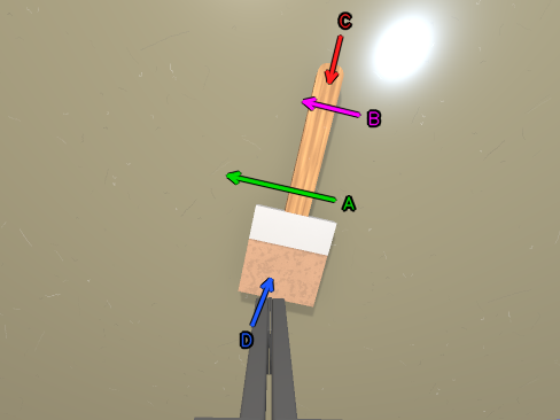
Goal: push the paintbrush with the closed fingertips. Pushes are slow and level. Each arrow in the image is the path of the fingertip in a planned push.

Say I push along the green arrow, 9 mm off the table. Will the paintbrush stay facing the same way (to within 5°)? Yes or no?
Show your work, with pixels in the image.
The push goes from (334, 199) to (228, 175).
In the image, it goes mostly left.
The center of mass is at (294, 220).
The push's line passes above the center of mass.
Pushing left, above the center of mass, turns it counterclockwise.
Answer: No
